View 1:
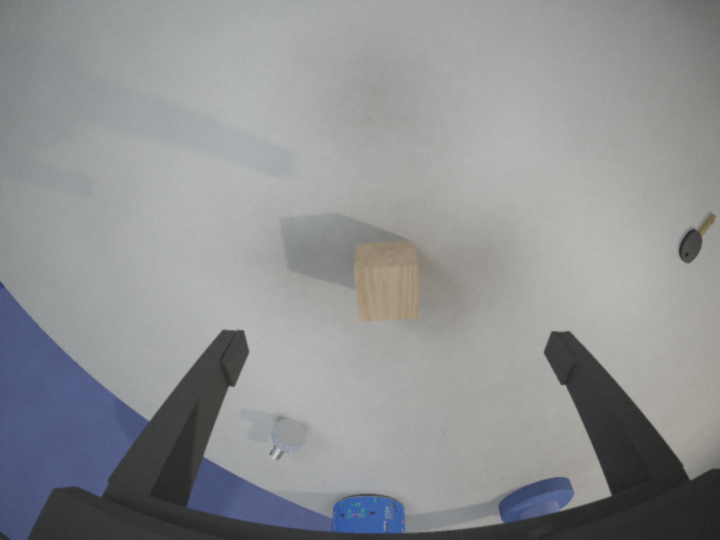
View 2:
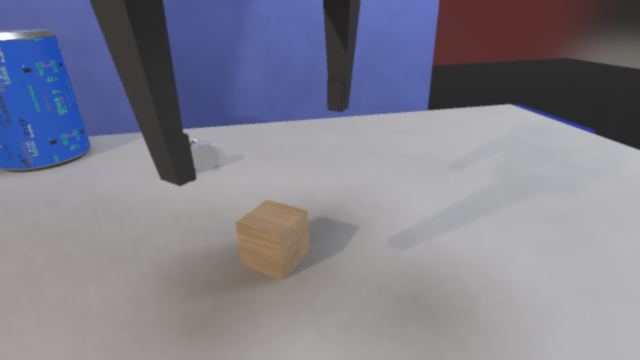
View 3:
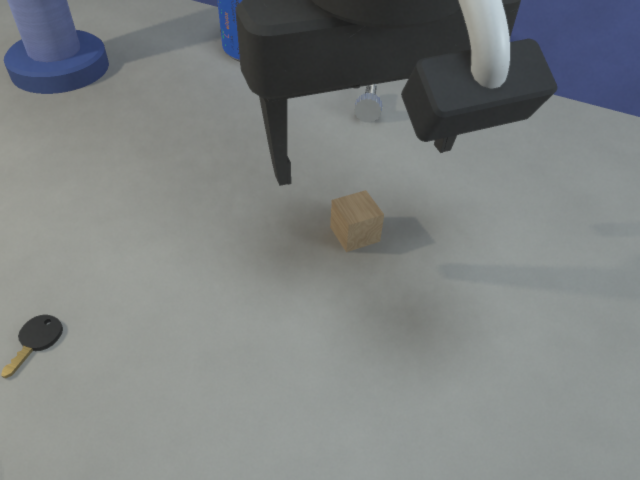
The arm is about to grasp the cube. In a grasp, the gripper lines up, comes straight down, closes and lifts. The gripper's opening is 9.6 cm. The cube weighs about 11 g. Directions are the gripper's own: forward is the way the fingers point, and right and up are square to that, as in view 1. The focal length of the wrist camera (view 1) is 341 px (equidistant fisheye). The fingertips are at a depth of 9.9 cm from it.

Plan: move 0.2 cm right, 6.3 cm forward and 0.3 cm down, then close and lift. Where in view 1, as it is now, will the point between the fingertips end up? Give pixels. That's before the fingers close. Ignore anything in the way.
[397, 262]

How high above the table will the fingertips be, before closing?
0.8 cm

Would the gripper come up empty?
No

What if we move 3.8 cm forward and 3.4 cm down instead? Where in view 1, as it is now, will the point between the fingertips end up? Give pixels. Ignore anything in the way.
[392, 348]

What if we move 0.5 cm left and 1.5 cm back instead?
[389, 383]

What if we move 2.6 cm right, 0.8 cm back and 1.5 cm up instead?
[503, 321]
